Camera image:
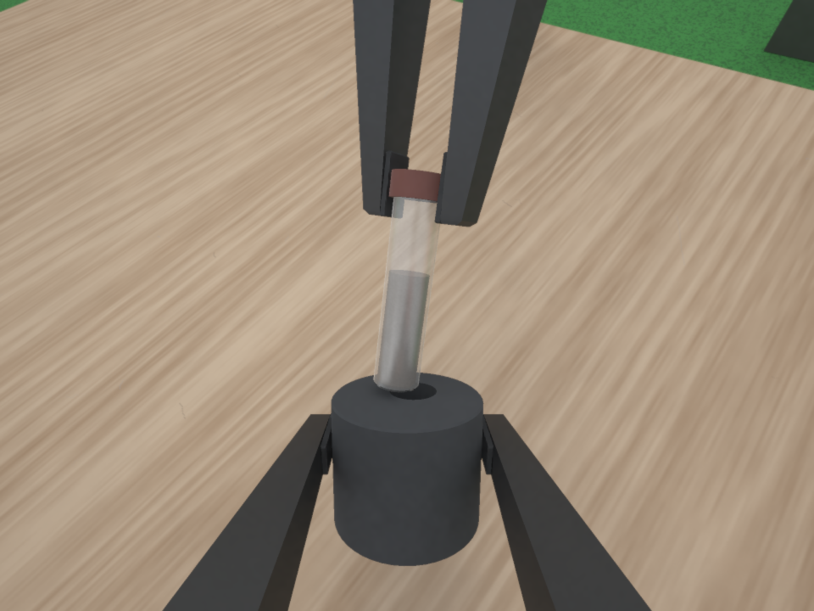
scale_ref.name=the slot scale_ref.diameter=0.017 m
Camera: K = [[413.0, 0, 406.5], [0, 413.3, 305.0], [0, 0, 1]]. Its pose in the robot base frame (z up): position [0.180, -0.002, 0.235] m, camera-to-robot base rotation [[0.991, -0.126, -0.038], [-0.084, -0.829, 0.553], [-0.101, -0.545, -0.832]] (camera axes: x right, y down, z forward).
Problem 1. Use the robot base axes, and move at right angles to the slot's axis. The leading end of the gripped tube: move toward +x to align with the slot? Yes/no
yes

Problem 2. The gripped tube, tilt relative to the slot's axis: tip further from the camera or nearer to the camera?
further

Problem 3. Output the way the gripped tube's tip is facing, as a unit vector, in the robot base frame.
[-0.25, -0.68, -0.69]

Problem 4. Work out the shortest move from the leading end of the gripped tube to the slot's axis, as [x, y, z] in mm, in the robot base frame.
[6.2, -0.2, -1.0]

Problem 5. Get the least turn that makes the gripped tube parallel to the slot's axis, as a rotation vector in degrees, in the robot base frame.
[-2, -4, 5]
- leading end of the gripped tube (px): [395, 383]
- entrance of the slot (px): [413, 390]
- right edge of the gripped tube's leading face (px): [415, 385]
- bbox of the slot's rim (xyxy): [389, 382, 436, 399]
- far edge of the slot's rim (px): [412, 382]
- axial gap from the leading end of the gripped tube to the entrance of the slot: 0.003 m
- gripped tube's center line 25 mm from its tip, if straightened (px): [395, 315]
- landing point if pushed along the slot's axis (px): [395, 391]
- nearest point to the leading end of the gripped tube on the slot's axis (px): [413, 383]
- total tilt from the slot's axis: 7°
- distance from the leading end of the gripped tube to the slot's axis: 0.006 m
